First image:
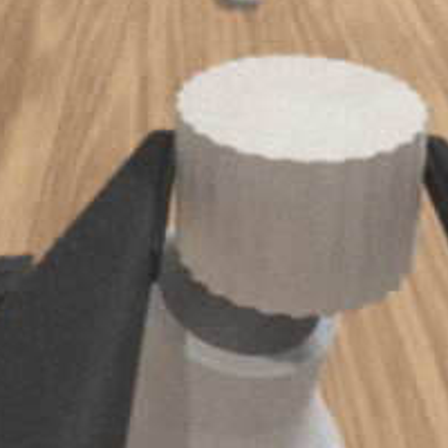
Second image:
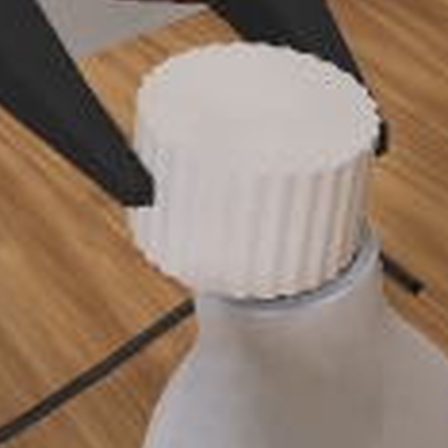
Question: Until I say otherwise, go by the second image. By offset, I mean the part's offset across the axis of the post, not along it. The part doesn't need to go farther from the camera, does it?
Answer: Yes, it does.
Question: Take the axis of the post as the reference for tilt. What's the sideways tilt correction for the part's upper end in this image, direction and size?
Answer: Left, 13.4°
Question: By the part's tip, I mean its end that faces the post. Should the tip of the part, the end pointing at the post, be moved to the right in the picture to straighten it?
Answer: Yes
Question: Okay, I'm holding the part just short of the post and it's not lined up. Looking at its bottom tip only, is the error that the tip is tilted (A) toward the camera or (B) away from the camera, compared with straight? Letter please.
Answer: B
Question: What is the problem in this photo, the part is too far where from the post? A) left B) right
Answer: A
